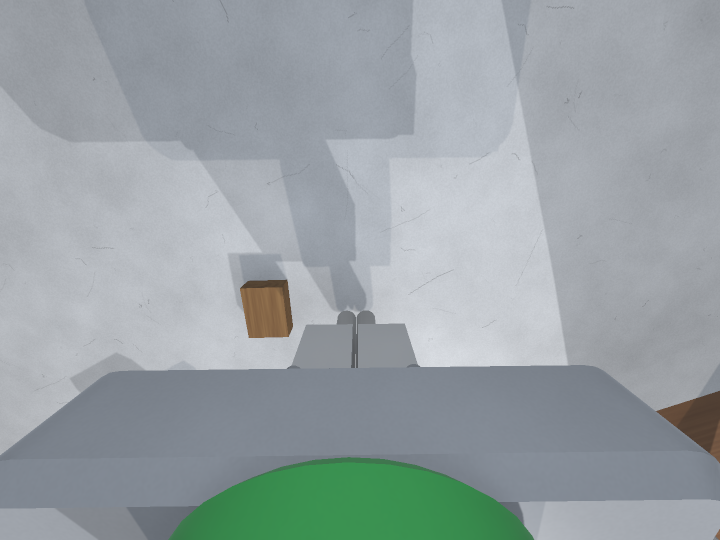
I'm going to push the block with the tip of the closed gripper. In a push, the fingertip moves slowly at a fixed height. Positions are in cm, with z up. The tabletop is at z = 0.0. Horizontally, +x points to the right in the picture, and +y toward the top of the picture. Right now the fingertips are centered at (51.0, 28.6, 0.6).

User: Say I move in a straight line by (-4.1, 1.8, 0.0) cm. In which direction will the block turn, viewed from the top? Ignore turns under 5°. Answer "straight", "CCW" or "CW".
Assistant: CCW
